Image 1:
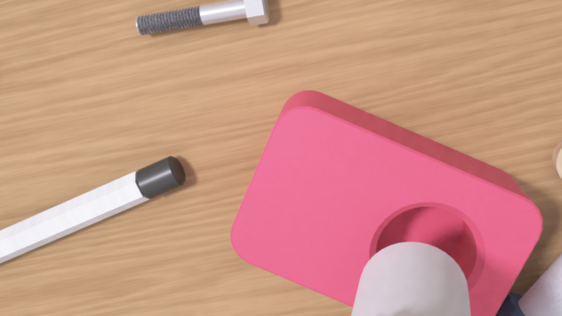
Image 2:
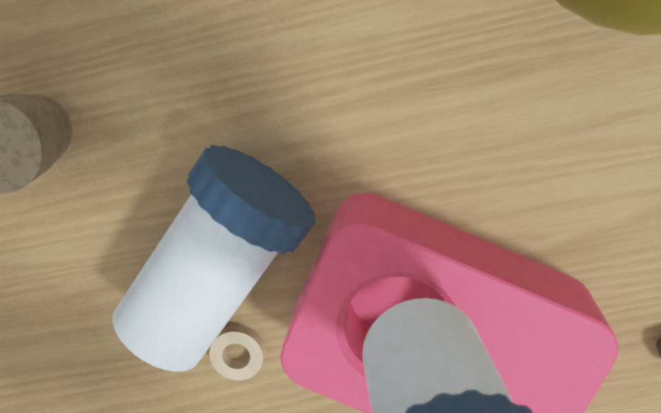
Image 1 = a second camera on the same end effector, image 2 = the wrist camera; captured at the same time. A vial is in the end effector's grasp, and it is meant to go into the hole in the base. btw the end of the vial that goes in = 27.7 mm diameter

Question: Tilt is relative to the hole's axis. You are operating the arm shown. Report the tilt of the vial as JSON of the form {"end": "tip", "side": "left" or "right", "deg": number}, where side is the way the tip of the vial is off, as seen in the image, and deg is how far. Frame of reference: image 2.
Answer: {"end": "tip", "side": "left", "deg": 8}
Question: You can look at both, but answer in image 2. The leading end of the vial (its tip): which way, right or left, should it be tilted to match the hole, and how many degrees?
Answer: Right, 8°
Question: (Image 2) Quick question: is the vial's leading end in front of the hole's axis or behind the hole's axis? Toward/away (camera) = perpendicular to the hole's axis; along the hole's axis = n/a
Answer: In front
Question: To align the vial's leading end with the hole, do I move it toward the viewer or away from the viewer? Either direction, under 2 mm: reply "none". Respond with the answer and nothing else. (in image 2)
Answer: Away
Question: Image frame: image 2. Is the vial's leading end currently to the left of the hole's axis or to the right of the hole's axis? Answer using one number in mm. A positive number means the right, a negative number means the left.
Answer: 5
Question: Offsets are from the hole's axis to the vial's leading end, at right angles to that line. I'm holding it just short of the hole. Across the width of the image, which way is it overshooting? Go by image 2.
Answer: To the right.
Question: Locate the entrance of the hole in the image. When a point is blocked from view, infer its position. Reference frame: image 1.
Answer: [426, 256]
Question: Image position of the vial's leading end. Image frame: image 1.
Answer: [412, 290]
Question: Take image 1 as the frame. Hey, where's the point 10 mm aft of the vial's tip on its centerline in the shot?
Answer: [411, 308]
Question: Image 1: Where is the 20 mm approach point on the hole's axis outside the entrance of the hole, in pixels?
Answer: [436, 288]
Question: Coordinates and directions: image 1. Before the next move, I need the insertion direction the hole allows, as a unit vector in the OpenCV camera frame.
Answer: [0.09, -0.26, 0.96]
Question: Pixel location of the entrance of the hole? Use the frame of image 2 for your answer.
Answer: [398, 330]
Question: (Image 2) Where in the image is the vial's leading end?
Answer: [420, 350]
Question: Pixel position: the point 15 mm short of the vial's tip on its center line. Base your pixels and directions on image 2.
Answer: [431, 383]
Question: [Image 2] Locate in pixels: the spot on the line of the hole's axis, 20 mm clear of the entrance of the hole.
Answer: [397, 369]
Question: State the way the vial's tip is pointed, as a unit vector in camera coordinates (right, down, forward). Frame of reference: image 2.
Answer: [-0.04, -0.29, 0.96]
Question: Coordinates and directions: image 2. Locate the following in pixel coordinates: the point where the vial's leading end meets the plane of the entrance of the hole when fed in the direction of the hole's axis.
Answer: [419, 321]
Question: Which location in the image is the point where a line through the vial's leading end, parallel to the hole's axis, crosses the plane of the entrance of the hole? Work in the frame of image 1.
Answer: [407, 265]
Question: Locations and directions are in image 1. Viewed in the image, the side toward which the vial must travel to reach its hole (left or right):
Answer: Right
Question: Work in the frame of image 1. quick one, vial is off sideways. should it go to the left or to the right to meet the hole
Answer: to the right
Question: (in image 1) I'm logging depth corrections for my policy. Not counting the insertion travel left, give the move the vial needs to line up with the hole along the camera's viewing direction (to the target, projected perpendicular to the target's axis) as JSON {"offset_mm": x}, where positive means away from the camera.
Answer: {"offset_mm": -1}
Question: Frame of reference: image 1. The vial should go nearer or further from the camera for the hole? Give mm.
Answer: Nearer, 1 mm.
